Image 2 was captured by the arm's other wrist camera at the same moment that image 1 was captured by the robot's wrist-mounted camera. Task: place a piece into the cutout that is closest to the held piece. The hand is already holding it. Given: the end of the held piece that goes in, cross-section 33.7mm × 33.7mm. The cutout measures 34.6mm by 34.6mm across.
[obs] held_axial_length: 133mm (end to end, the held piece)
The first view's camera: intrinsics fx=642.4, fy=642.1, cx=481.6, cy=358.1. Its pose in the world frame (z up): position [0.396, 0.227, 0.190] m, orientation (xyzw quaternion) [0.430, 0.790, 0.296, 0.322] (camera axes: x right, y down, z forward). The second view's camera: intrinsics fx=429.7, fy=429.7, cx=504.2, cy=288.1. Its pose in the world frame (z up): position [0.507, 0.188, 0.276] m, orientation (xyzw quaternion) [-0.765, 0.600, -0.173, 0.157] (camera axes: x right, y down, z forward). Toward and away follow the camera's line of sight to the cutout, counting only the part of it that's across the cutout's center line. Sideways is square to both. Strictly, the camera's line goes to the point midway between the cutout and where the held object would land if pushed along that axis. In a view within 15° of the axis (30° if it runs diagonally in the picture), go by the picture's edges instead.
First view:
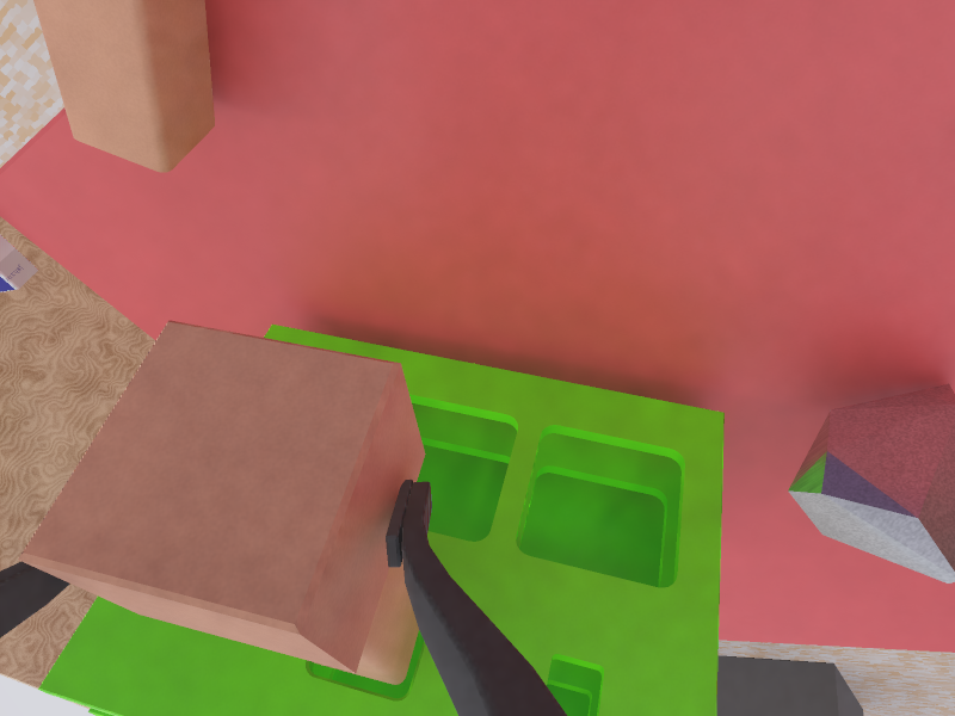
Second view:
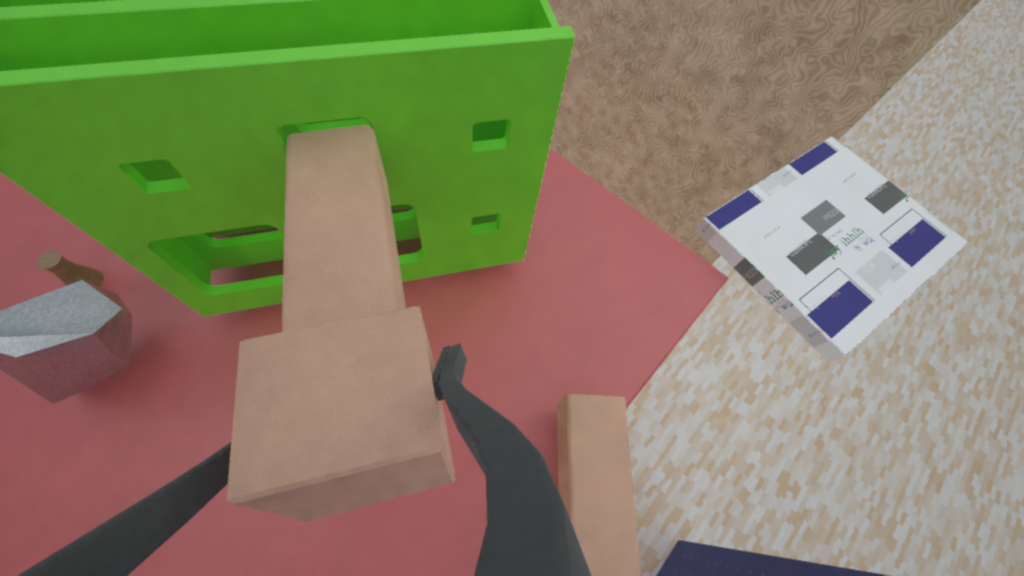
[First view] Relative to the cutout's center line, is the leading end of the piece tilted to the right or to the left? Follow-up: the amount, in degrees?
5 degrees right

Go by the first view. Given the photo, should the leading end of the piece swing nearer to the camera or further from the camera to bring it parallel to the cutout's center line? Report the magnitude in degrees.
5 degrees nearer

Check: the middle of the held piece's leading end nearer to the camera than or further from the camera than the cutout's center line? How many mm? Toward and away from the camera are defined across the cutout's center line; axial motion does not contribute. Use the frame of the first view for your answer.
3.1 mm further

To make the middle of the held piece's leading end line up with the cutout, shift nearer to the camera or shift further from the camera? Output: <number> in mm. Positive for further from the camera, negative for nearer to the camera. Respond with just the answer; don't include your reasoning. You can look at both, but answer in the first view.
-3.1

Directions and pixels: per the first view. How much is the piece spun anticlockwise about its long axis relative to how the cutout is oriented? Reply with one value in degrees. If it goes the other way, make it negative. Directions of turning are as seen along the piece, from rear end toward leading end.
1

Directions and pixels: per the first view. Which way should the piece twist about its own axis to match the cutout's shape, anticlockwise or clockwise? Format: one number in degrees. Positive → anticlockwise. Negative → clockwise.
-1

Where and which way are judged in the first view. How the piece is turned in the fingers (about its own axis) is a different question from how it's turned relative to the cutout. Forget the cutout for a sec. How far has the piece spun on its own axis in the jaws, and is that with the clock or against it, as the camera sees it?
16 degrees with the clock

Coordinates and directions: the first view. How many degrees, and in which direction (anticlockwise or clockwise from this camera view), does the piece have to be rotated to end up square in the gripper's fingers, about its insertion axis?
16°, anticlockwise
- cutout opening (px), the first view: [373, 631]
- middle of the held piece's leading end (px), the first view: [370, 620]
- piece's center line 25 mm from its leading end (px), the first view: [355, 603]
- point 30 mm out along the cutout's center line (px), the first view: [359, 600]
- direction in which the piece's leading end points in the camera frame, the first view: [0.04, 0.55, 0.83]
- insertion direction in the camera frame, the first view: [0.01, 0.64, 0.77]
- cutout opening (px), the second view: [334, 155]
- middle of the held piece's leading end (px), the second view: [340, 162]
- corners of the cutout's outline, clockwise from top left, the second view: [275, 128], [367, 118], [383, 177], [305, 187]
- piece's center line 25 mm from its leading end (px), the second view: [343, 204]
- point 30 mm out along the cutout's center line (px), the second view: [340, 211]
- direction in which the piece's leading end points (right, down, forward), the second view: [-0.25, -0.82, 0.52]
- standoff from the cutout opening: 2.1 mm
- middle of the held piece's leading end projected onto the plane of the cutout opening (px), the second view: [340, 159]
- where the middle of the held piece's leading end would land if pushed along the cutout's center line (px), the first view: [371, 622]

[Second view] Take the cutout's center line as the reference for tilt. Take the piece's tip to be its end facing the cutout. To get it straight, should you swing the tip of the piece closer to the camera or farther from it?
closer

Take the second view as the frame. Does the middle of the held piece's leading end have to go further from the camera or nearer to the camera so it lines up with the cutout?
nearer
